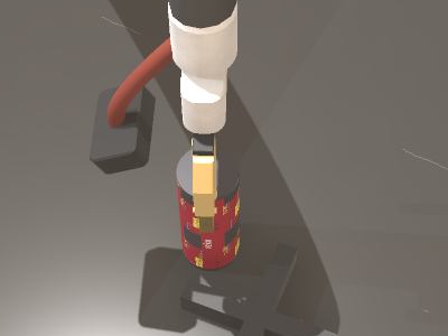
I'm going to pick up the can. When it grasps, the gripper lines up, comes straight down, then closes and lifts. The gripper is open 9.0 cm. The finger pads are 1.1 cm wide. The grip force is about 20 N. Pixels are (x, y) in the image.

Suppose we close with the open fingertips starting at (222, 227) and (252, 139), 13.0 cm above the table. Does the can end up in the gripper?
No
